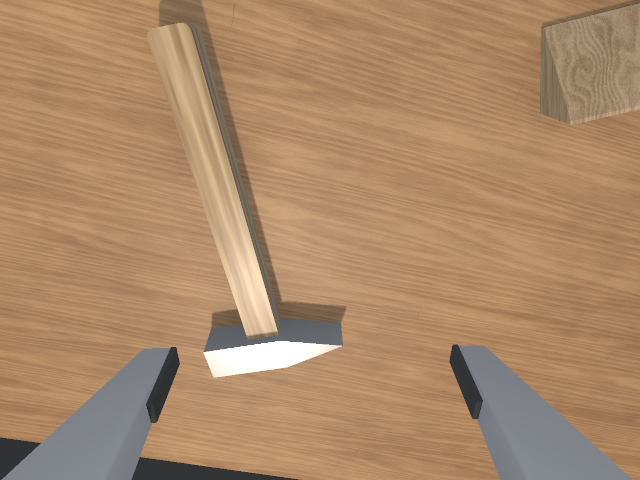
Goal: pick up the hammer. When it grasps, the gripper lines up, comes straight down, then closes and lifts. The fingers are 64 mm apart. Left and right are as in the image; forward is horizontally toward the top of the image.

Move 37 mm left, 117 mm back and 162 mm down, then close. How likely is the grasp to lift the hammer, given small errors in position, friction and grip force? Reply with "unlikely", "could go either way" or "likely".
likely
